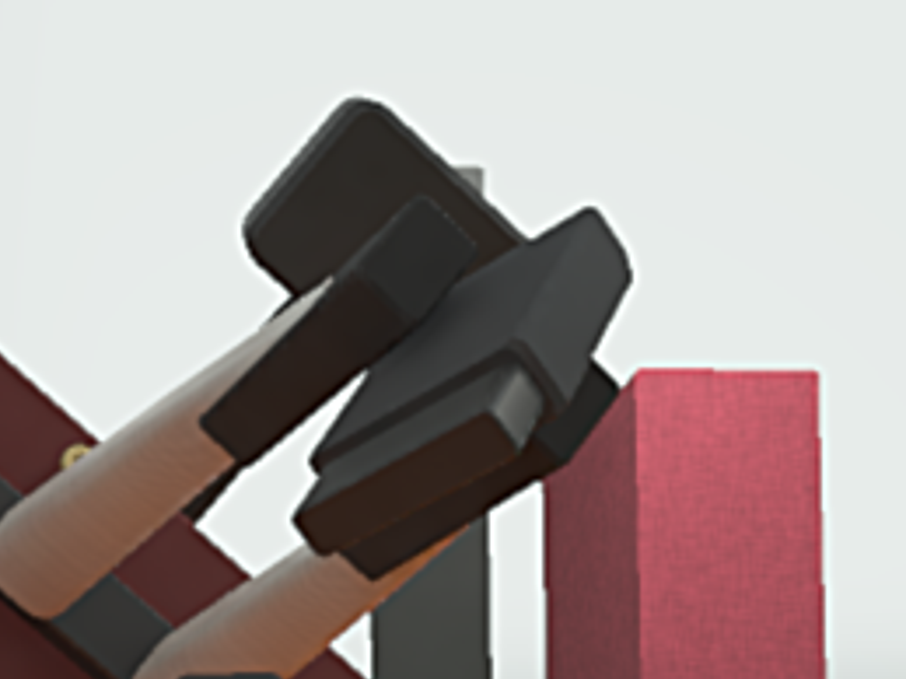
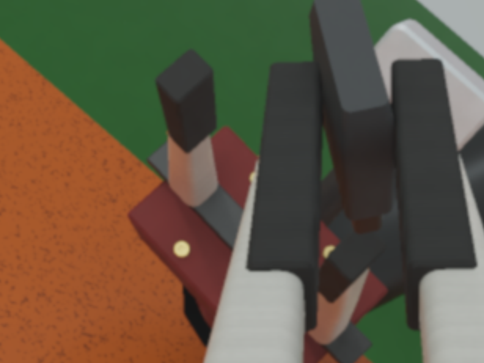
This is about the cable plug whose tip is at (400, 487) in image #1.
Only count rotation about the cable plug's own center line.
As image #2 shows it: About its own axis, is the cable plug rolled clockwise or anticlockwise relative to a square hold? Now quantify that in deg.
anticlockwise, 12 deg
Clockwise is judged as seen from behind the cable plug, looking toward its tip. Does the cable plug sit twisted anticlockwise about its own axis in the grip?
yes
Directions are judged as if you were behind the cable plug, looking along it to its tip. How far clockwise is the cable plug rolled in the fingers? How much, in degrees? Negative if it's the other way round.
-12
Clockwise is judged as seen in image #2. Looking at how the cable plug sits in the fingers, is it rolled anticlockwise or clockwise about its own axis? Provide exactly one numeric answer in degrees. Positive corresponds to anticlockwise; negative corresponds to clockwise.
12
